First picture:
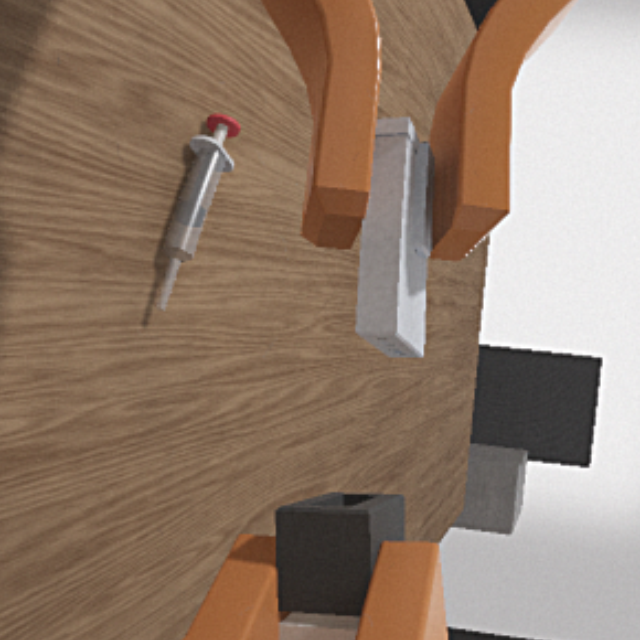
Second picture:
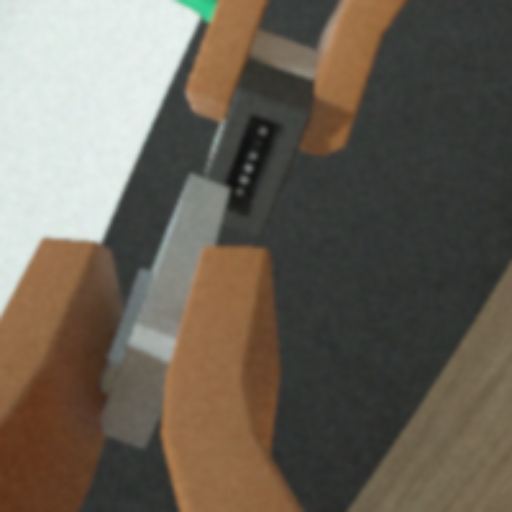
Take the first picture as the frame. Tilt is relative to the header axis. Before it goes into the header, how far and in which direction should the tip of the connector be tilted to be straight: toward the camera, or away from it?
3.1° away from the camera
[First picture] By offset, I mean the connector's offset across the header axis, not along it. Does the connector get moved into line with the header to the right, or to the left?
left
